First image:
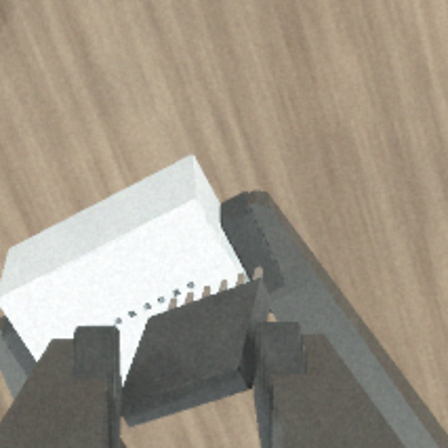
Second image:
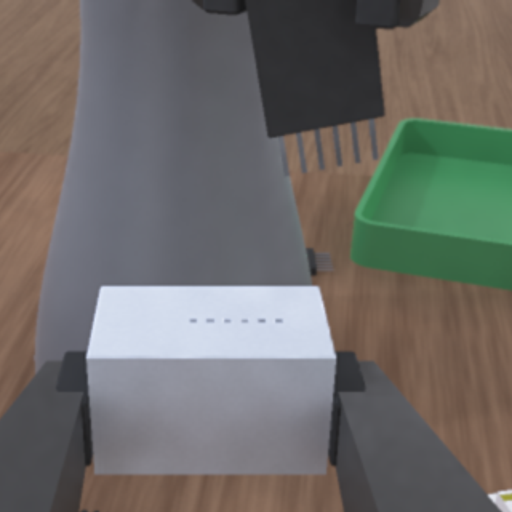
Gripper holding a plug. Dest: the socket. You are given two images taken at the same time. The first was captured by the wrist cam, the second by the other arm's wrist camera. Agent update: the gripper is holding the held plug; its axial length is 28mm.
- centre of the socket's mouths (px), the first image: (154, 303)
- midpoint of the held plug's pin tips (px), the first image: (216, 284)
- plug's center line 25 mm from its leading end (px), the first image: (185, 386)
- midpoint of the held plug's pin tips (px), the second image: (331, 167)
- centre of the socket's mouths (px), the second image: (236, 320)
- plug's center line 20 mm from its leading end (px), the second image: (311, 21)
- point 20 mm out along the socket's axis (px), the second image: (239, 189)
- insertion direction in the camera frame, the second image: [0.00, 0.85, 0.53]
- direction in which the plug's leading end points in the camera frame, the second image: [0.20, 0.84, 0.50]
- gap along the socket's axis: 20.8 mm
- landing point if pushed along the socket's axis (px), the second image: (321, 298)
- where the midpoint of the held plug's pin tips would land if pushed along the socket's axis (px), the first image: (210, 226)

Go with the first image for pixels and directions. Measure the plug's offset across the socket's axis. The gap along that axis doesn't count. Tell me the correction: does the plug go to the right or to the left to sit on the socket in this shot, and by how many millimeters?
To the left, 9.0 millimeters

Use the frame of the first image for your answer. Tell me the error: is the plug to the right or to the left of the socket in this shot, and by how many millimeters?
To the right, 9.0 millimeters

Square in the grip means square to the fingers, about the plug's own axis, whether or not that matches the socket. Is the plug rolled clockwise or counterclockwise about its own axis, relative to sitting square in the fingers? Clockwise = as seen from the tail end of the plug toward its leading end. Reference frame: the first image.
counterclockwise

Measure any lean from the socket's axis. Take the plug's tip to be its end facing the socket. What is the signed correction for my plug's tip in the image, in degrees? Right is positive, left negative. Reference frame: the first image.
-11°

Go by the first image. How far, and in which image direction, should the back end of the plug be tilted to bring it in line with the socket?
11° to the right

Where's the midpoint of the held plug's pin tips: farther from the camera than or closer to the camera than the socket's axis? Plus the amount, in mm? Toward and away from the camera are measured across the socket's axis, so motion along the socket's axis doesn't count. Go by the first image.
closer, 12.2 mm

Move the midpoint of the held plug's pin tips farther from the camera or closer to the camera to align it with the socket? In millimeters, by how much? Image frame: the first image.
farther, 12.2 mm

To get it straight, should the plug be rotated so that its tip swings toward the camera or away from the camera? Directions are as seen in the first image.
Away from the camera

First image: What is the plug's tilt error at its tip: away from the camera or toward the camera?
The tip is off by 4° toward the camera.

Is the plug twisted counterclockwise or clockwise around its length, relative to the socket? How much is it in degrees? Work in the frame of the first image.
clockwise, 2°

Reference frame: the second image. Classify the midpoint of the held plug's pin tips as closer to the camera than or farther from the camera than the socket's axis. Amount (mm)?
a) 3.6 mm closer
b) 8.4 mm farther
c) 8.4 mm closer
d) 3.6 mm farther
b

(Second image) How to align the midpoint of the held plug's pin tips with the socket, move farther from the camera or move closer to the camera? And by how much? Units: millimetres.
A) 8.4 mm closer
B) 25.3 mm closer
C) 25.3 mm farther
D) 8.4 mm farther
A
